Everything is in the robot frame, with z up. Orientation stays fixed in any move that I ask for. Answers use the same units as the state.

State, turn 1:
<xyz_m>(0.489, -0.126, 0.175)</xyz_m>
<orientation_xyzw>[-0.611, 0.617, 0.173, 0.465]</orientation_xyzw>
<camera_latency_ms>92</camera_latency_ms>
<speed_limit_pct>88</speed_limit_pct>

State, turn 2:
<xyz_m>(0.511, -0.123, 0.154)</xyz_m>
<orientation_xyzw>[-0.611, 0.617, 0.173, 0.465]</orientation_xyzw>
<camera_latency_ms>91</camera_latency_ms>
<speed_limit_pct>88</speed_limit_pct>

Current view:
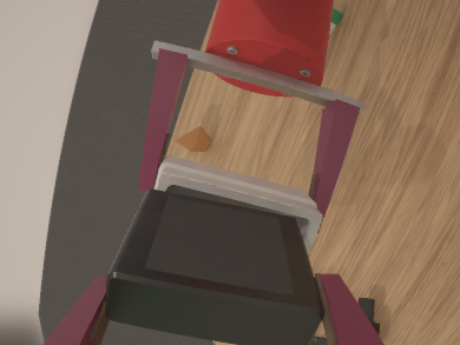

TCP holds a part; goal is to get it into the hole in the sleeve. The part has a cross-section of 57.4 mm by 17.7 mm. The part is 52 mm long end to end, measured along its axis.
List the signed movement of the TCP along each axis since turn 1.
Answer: (0.022, 0.003, -0.021)
